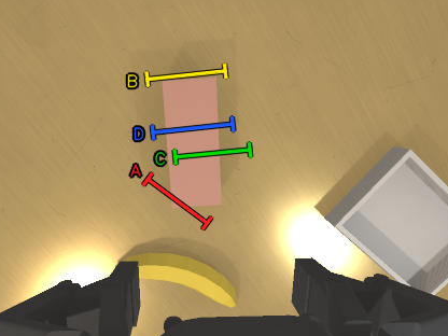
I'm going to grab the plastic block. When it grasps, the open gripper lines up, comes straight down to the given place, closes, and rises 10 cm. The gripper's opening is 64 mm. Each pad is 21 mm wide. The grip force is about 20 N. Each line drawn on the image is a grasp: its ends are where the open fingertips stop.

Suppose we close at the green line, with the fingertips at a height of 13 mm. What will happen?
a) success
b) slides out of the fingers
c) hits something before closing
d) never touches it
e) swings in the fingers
c
